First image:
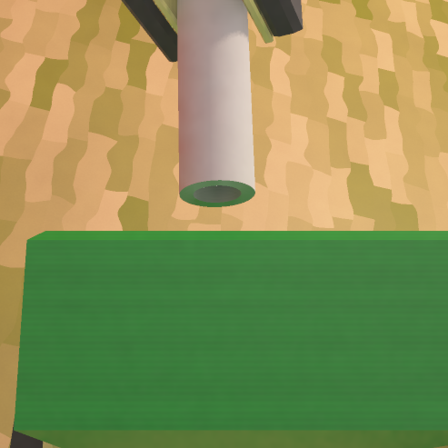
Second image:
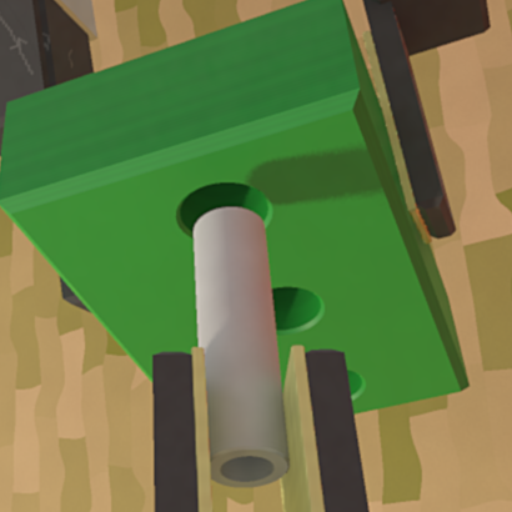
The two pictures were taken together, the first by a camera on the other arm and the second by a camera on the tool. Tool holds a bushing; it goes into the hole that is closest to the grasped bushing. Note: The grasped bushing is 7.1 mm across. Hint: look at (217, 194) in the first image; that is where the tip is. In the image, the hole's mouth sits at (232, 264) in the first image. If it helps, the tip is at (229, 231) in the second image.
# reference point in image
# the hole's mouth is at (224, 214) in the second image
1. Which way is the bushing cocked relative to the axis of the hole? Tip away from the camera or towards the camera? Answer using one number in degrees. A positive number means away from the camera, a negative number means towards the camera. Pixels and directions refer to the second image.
2

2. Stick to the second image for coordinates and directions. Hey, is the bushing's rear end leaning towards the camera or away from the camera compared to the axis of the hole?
towards

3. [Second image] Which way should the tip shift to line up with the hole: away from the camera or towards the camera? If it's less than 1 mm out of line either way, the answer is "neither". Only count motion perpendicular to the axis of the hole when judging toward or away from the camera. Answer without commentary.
away

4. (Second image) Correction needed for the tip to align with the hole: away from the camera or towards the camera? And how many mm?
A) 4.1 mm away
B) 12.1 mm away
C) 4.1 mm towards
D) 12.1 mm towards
A

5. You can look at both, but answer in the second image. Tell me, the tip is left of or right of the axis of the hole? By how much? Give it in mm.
0.4 mm right

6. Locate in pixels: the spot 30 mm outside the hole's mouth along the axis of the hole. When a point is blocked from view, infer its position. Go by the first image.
(225, 3)

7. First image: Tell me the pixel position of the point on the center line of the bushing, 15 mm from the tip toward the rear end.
(213, 53)

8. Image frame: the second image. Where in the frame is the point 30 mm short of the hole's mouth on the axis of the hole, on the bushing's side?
(243, 475)

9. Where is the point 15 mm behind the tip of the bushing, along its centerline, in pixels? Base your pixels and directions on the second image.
(238, 356)

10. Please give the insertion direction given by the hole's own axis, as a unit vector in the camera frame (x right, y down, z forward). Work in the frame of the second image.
[-0.02, -0.78, 0.63]

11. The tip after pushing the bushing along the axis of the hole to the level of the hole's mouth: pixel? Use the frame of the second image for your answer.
(226, 188)

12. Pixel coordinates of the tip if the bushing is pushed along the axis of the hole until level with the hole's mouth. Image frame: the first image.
(218, 251)

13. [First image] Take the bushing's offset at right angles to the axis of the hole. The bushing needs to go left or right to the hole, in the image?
Right

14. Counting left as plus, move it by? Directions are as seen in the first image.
-1.3 mm
